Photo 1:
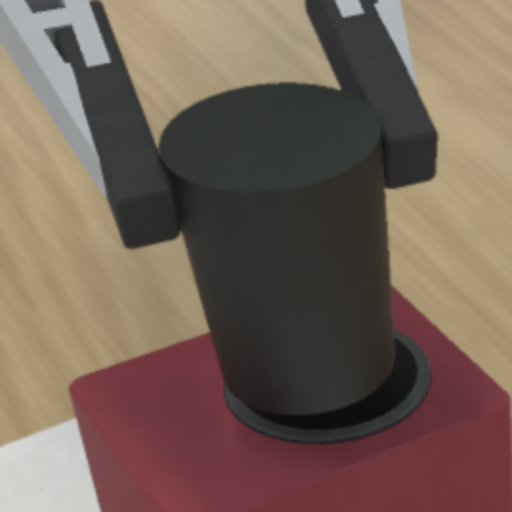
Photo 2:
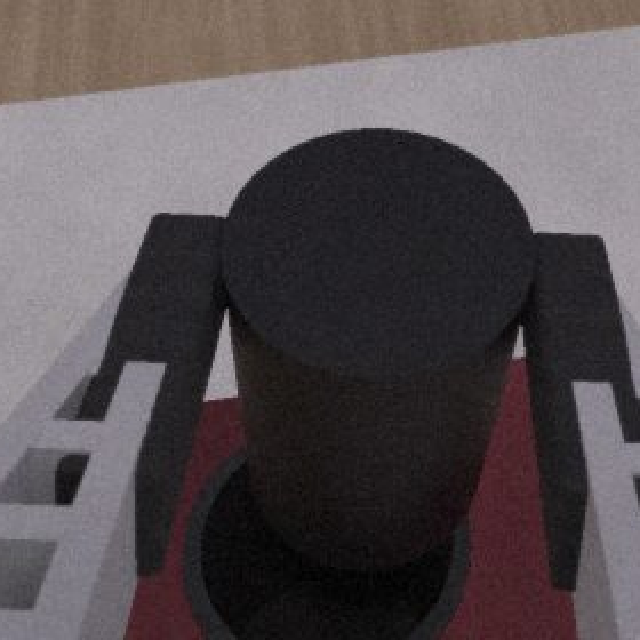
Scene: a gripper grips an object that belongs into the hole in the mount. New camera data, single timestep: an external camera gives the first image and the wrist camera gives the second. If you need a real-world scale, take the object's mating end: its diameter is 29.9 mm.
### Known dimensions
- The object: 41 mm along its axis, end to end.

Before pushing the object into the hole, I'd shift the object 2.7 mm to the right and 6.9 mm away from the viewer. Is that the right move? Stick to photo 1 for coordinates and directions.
Yes. It's already straight, so go ahead.
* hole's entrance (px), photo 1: [327, 374]
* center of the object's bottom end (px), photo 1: [309, 361]
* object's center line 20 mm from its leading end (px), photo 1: [291, 255]
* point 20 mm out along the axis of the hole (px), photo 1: [315, 273]
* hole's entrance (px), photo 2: [328, 539]
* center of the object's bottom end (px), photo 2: [365, 457]
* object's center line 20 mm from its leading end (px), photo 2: [372, 360]
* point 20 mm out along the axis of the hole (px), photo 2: [325, 450]
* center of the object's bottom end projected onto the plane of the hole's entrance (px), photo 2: [365, 492]
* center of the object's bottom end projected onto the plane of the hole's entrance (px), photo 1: [314, 400]
